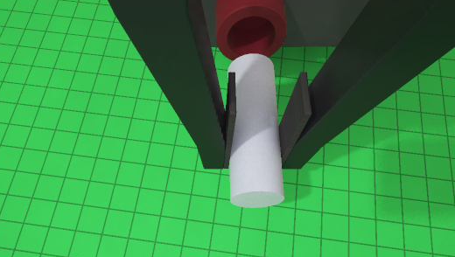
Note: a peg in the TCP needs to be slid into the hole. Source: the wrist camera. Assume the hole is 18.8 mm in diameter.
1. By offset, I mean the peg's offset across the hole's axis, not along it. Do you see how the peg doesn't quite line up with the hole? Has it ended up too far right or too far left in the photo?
It's ended up too far left.
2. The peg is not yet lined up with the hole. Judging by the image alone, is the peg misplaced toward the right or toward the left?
Toward the left
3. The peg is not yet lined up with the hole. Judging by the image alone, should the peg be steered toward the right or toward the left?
Toward the right
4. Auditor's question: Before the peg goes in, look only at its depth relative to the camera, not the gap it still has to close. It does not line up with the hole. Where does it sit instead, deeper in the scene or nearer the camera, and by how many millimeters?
Deeper in the scene, 6.6 mm
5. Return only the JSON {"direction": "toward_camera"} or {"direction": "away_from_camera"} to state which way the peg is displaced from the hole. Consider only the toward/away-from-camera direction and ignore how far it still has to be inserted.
{"direction": "away_from_camera"}
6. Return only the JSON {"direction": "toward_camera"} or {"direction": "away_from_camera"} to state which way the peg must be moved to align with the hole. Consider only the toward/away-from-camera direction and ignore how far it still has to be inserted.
{"direction": "toward_camera"}
